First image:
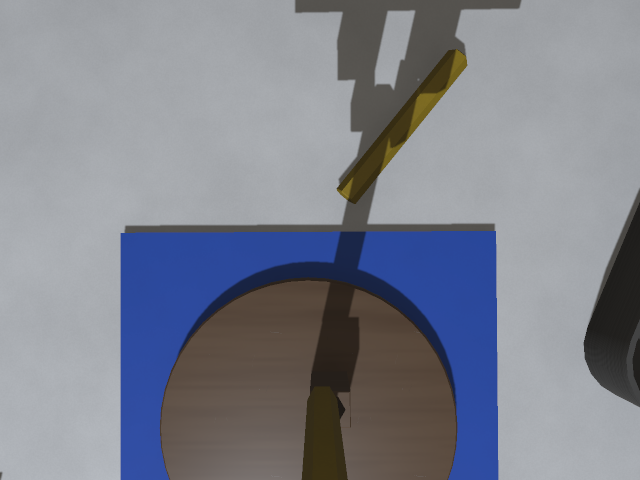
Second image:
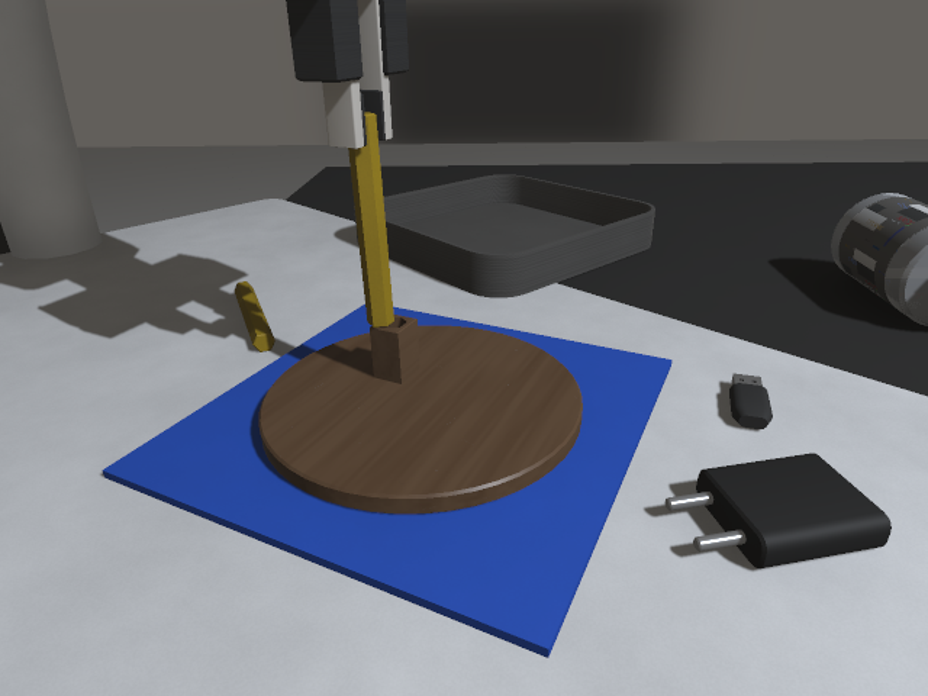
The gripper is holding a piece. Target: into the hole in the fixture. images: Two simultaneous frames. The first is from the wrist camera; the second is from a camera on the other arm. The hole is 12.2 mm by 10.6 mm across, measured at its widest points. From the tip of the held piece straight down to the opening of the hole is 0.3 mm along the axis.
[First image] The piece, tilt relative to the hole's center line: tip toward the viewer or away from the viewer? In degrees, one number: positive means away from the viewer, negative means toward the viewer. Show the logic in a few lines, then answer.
If it were straight, the piece would be seen about 21° from end-on
It's seen about 19° from end-on
Its tail end leans 21 - 19 = 2° toward the viewer, so its tip points away from the viewer
Answer: 2

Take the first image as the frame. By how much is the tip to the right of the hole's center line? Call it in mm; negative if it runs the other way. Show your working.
Tip at (322, 398), hole at (330, 409)
Gap along the axis ≈ 0.3 mm
Pushed straight in, it lands at (322, 398)
Its miss has a component of 7.8 px to the left
Scale that way ≈ 2.51 px/mm
Offset = 7.8 / 2.51 = 3.1 mm
Answer: -3.1

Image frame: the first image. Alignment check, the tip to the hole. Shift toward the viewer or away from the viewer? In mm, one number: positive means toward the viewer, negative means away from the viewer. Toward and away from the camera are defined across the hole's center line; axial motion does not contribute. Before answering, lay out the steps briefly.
The first image: tip at (322, 398), hole at (330, 409)
The second image: tip at (381, 323), hole at (393, 322)
Let g be the gap along the axis, d the offset away from the first image's camera, and s the offset to the right in the first image
s ≈ -3.1 mm
In the first image it looks -4.1 mm out along the axis: 0.37 g + 0.93 d + 0.02 s = -4.1
In the second image it looks 0.2 mm out along the axis: 0.91 g - 0.22 d + 0.35 s = 0.2
Solving: g = 0.3 mm, d = -4.5 mm
Answer: -4.5
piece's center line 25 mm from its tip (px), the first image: (323, 425)
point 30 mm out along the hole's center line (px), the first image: (332, 446)
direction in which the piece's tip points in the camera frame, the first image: [-0.01, 0.03, 1.00]
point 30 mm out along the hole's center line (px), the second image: (388, 257)
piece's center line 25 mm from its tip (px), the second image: (375, 268)
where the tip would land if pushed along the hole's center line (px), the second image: (381, 323)
